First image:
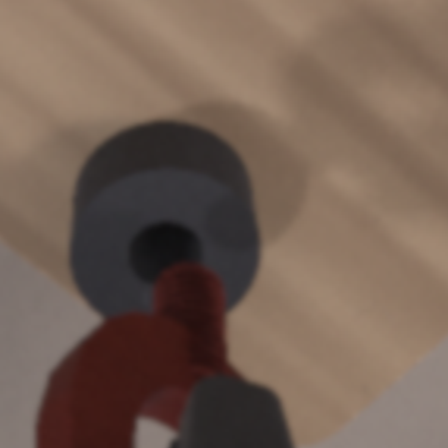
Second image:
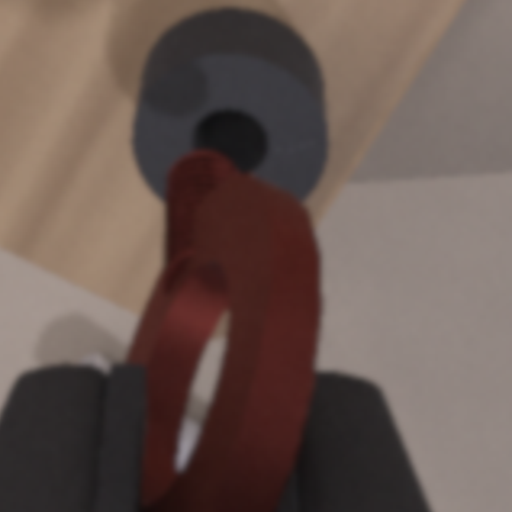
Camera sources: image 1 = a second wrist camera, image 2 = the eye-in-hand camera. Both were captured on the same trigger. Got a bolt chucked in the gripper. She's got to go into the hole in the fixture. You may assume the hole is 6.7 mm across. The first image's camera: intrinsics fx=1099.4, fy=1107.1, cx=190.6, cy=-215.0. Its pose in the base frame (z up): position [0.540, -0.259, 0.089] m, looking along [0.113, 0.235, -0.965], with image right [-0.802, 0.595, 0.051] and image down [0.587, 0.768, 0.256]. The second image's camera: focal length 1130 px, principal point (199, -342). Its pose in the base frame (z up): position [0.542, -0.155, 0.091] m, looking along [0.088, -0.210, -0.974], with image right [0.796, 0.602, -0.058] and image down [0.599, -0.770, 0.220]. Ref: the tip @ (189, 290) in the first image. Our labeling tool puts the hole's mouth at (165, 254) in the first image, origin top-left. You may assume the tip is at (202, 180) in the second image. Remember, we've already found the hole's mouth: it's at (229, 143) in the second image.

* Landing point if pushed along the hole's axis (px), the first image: (185, 238)
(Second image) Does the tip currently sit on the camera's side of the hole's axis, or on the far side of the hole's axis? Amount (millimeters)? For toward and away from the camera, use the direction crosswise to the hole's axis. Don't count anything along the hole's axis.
Camera's side, 1.2 mm
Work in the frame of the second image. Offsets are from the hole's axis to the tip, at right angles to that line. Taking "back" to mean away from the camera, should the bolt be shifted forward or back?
back
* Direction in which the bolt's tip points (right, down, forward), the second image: [0.00, -0.24, 0.97]
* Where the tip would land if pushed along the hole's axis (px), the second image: (206, 129)
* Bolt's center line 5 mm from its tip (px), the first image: (190, 338)
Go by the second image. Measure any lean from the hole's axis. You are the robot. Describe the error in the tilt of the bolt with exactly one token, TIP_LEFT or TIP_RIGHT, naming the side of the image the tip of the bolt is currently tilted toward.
TIP_LEFT
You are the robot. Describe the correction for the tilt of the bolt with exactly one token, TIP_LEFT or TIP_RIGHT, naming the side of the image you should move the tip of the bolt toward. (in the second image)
TIP_RIGHT
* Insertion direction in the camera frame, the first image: [-0.05, -0.26, 0.97]
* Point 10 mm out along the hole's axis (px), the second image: (225, 226)
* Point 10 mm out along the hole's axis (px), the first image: (169, 339)
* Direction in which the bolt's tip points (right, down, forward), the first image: [-0.02, -0.30, 0.95]
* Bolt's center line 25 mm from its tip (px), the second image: (202, 473)
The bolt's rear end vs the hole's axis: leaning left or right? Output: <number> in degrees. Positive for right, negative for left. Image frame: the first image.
-2
